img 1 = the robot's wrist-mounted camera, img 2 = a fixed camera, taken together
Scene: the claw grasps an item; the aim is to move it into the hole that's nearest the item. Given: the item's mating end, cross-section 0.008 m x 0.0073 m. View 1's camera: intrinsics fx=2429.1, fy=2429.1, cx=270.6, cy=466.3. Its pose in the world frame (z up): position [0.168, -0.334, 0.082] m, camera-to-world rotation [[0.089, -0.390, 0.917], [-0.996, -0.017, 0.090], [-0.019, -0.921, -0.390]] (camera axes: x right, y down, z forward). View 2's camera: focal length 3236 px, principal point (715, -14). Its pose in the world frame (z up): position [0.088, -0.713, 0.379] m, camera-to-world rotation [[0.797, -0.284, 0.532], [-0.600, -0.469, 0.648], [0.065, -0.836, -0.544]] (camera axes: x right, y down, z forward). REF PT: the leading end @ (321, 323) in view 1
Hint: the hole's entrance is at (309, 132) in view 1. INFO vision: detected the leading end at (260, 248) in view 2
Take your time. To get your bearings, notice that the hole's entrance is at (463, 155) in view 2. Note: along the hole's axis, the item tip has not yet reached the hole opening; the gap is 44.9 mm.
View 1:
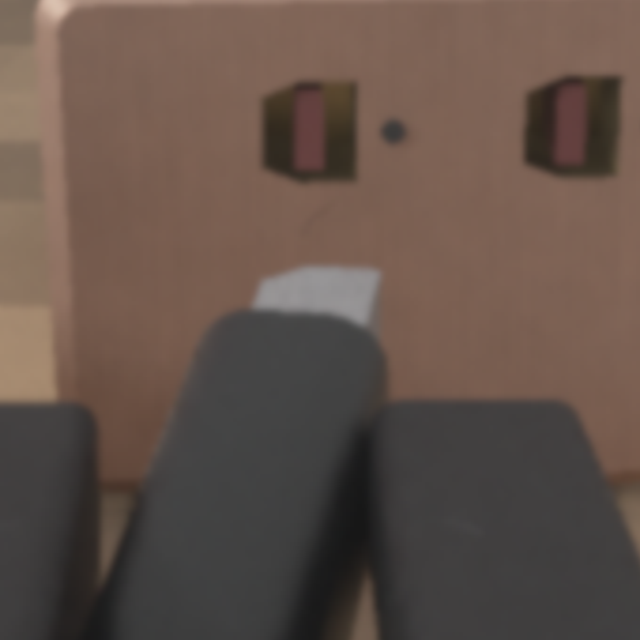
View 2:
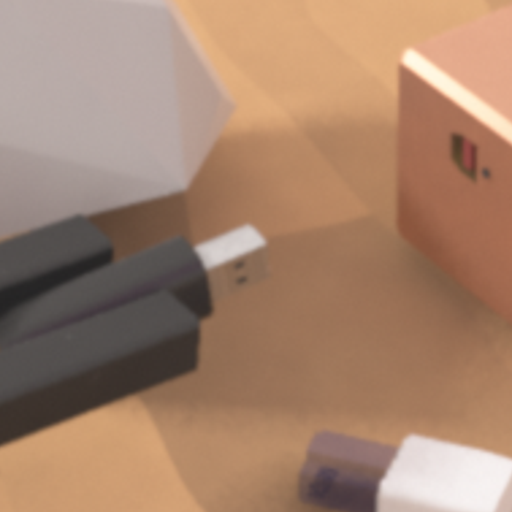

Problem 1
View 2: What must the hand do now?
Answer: Swing the item's tail end 11.7° towards the camera, pivoting on its leading end. Then slide it straight in.
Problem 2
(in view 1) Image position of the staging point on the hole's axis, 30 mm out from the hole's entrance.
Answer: (317, 249)
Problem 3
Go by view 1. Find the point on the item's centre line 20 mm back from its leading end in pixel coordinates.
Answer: (271, 486)
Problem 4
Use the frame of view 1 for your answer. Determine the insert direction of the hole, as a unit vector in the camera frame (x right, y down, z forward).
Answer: [0.00, -0.39, 0.92]
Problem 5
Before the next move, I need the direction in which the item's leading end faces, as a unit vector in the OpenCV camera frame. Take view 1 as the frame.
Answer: [0.16, -0.50, 0.85]
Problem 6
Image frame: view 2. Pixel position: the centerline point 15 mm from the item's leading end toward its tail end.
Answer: (181, 281)
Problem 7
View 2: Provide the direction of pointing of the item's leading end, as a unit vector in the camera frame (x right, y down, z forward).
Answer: [0.84, -0.35, 0.41]
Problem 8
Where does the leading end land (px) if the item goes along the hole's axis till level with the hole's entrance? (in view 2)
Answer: (463, 155)
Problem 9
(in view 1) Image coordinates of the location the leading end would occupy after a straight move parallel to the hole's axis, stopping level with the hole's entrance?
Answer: (309, 133)
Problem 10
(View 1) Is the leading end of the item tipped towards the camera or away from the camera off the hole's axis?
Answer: Towards
